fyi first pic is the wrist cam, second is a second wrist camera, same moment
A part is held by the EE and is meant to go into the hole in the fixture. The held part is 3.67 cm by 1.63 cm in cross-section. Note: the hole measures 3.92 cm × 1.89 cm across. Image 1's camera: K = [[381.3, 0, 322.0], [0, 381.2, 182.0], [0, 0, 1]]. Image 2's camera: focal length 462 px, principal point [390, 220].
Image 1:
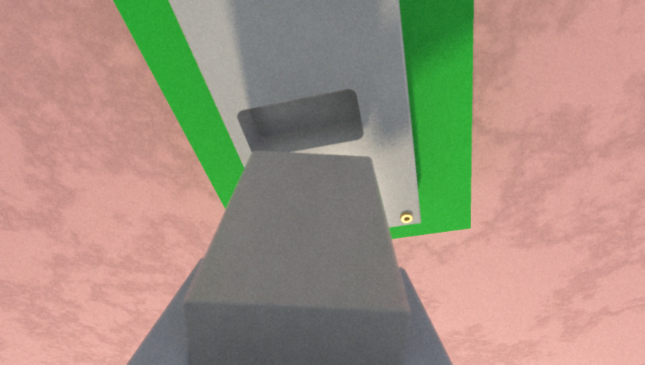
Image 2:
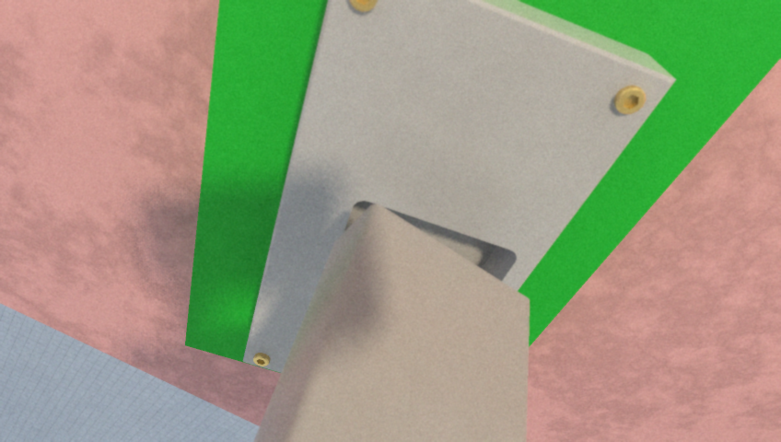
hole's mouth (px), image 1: [301, 125]
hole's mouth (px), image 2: [424, 255]
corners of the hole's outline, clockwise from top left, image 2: [356, 197], [521, 253], [484, 306], [334, 257]
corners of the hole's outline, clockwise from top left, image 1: [234, 111], [355, 87], [365, 138], [254, 158]
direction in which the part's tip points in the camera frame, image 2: [0.22, -0.71, 0.67]
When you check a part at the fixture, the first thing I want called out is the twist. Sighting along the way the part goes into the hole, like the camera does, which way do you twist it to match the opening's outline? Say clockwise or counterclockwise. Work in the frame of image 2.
counterclockwise
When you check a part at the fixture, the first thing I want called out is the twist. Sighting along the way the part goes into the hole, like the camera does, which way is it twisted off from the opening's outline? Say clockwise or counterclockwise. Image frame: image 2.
clockwise
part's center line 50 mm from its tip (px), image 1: [300, 293]
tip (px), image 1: [310, 177]
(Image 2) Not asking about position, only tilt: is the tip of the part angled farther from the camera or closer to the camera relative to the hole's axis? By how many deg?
closer, 10°
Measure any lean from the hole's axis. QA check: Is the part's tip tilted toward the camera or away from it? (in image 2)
The tip is tilted 10° toward the camera.
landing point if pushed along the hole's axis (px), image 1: [313, 148]
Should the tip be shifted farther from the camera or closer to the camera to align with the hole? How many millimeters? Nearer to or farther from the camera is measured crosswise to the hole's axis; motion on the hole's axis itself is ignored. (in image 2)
farther, 9.7 mm
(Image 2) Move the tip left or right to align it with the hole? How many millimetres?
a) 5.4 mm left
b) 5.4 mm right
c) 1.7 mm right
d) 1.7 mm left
d
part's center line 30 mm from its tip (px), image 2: [399, 429]
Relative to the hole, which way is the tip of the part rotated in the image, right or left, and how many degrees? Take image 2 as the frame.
Right, 7 degrees
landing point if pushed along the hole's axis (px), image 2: [434, 222]
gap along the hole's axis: 15.8 mm
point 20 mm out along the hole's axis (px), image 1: [296, 161]
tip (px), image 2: [431, 272]
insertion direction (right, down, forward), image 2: [0.10, -0.60, 0.80]
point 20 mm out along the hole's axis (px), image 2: [420, 321]
